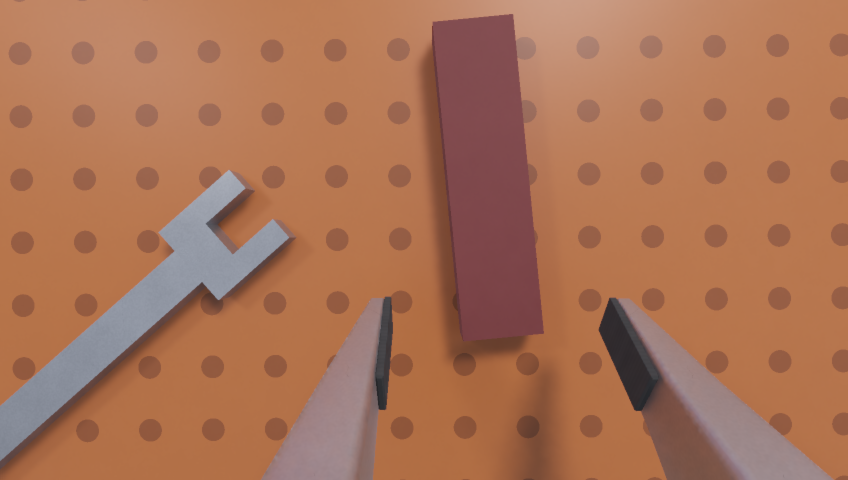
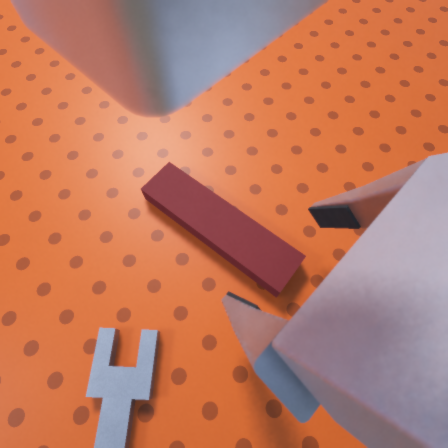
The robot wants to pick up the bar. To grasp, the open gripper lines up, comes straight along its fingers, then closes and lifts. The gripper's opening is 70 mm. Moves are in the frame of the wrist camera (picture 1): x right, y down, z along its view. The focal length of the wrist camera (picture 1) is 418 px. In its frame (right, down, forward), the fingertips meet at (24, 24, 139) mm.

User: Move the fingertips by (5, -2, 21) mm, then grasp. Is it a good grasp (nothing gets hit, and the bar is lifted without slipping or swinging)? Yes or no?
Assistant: Yes

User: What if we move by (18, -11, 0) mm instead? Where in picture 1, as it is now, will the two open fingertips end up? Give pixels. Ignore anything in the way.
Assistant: (447, 279) and (657, 279)

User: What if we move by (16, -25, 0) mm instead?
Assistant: (440, 236) and (651, 237)

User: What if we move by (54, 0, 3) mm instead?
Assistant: (550, 310) and (756, 311)

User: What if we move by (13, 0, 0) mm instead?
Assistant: (430, 312) and (640, 313)
